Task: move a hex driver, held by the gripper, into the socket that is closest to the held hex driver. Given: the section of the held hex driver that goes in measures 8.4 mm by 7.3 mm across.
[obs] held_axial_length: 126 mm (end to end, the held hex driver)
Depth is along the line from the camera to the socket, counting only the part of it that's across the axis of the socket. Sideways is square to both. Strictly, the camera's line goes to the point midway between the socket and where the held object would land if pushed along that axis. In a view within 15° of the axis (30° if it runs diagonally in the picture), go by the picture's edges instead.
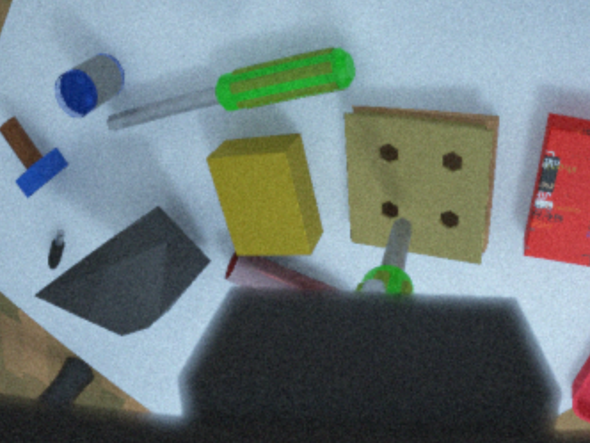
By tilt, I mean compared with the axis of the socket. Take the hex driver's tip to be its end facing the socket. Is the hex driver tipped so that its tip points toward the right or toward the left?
Its tip points toward the left.

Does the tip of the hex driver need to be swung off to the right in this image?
Yes.

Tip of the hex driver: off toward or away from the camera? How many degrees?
Away, 19°

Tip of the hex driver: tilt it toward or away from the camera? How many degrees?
Toward, 19°
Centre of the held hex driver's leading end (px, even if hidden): [402, 226]
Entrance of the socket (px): [389, 210]
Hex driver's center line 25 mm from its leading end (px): [398, 245]
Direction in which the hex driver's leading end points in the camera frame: [0.11, -0.35, 0.93]
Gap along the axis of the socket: 10.2 mm
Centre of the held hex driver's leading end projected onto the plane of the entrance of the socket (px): [409, 214]
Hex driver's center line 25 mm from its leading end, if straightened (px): [384, 259]
